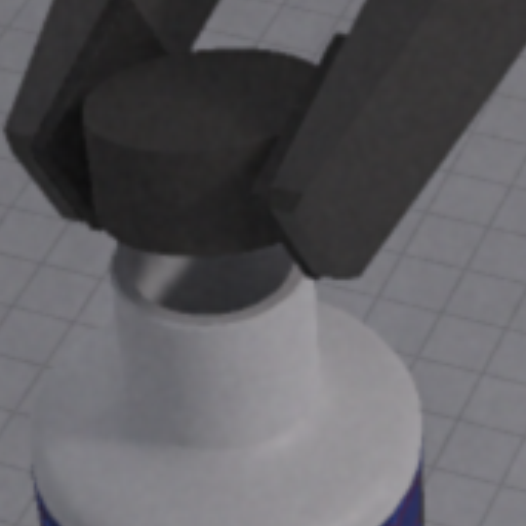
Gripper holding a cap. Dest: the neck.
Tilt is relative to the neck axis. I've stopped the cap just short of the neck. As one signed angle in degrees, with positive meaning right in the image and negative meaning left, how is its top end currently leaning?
-2°
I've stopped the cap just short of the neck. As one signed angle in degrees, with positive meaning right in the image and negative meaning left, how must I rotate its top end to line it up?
2°
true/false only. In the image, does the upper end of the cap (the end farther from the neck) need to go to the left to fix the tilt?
false
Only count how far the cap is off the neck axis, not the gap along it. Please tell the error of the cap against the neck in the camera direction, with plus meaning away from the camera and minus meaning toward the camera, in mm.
-1.5 mm
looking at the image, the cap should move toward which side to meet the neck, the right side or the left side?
the left side
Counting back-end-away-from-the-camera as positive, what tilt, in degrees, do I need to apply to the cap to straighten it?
-15 degrees
